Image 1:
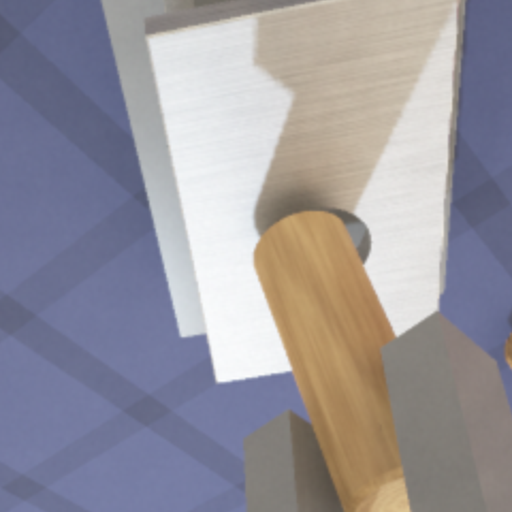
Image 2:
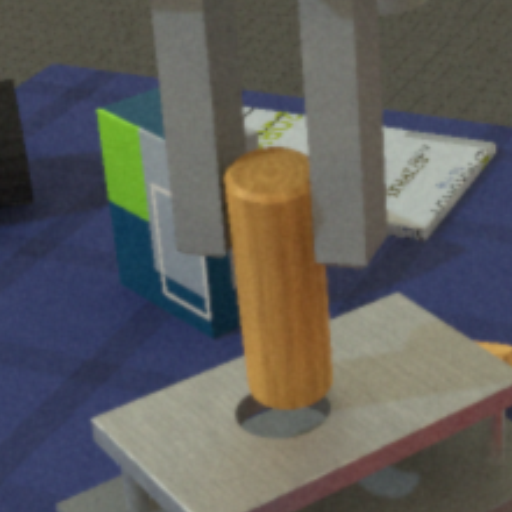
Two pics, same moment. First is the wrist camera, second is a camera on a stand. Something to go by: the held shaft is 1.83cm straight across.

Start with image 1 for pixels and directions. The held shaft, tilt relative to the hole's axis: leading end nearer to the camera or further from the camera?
nearer
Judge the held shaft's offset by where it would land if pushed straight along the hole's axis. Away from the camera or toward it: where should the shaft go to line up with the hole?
Away from it
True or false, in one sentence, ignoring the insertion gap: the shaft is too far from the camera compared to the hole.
False, it is not too far from the camera.
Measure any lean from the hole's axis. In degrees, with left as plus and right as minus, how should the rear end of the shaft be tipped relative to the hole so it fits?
+7°
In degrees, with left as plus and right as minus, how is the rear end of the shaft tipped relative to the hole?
-7°
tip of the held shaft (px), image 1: (298, 245)
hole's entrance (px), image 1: (318, 251)
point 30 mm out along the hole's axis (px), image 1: (345, 366)
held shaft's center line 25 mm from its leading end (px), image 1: (340, 345)
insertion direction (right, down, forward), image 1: [-0.06, -0.78, 0.62]
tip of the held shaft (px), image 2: (291, 383)
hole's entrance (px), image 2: (283, 410)
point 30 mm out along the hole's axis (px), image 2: (273, 289)
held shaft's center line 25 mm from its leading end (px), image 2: (283, 295)
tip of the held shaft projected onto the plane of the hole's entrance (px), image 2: (291, 394)
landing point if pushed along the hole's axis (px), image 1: (296, 235)
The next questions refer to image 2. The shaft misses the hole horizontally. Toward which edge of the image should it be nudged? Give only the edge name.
left
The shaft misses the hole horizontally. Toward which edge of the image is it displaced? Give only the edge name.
right
